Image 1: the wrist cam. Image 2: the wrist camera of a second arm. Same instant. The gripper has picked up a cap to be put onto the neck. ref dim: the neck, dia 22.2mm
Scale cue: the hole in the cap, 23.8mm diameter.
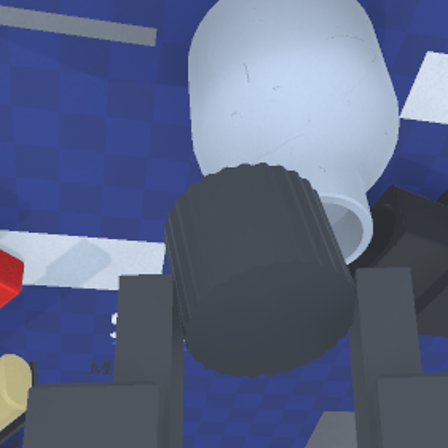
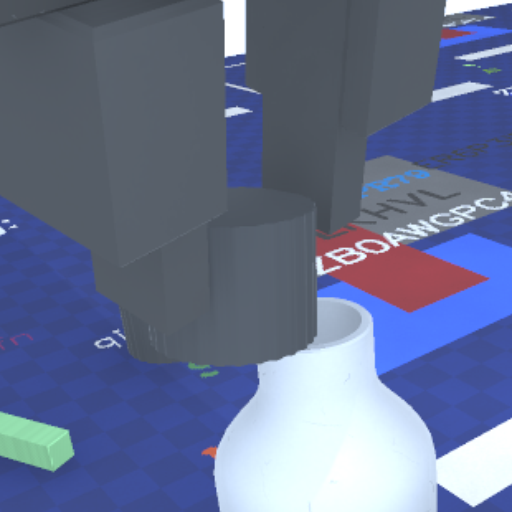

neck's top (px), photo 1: (316, 238)
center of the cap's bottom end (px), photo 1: (244, 228)
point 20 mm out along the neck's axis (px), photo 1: (331, 320)
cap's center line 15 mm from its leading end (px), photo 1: (262, 288)
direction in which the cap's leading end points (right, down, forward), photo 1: [-0.22, -0.78, 0.59]
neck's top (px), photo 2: (312, 321)
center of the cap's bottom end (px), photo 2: (234, 333)
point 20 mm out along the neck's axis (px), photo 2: (303, 219)
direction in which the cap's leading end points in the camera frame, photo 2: [-0.01, 0.92, 0.38]
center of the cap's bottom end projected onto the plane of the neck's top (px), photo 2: (235, 343)
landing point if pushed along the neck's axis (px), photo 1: (243, 220)

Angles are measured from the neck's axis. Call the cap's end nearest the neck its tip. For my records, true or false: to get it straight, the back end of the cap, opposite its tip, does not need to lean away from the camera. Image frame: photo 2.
True

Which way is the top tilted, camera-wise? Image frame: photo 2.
Away from the camera.

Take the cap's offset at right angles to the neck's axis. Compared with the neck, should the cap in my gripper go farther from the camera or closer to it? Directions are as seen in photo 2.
It should go farther from the camera.

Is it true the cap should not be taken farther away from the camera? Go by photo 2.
No
